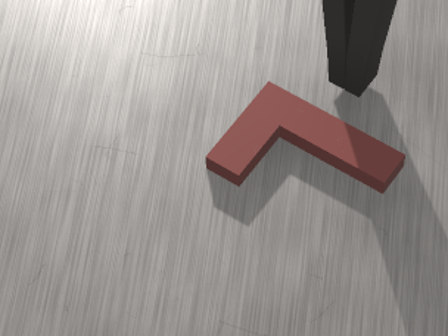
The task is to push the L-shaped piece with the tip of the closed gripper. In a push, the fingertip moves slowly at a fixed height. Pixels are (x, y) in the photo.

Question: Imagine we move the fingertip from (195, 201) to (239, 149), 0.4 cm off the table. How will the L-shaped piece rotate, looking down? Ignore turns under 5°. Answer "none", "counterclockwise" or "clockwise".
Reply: clockwise
